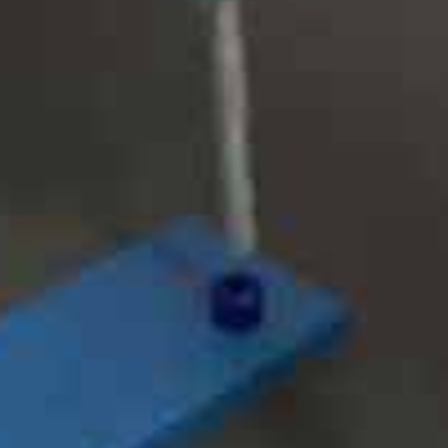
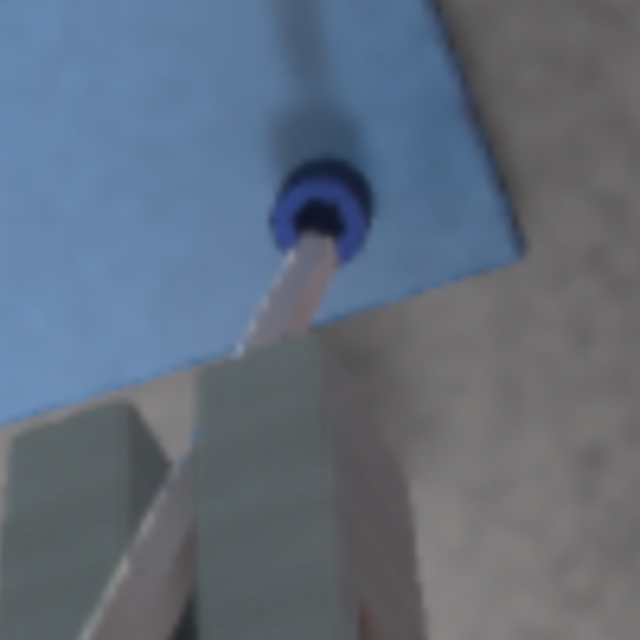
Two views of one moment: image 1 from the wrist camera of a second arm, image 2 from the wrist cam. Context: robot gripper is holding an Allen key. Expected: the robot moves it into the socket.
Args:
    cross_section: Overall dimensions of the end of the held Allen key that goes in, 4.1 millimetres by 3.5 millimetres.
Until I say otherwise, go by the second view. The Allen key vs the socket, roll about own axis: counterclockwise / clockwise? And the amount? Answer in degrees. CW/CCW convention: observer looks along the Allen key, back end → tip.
Unclear from this view: probably between 21° clockwise and 11° counterclockwise. I'd look again from closer, or from another side.
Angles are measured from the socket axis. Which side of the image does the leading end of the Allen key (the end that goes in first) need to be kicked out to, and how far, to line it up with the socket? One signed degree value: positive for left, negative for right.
2°
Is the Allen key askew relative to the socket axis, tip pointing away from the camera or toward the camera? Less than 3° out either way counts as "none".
none
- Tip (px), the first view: (240, 250)
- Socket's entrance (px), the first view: (236, 284)
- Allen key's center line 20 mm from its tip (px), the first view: (231, 125)
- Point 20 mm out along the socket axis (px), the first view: (233, 165)
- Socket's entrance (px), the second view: (318, 224)
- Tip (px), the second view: (315, 256)
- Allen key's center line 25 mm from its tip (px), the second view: (264, 357)
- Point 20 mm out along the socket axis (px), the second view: (288, 303)
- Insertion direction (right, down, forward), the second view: [0.16, -0.27, 0.95]
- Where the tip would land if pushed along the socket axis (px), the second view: (323, 232)
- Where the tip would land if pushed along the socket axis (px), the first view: (241, 286)
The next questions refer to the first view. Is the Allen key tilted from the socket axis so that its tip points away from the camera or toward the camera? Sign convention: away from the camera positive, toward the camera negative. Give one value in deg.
-1
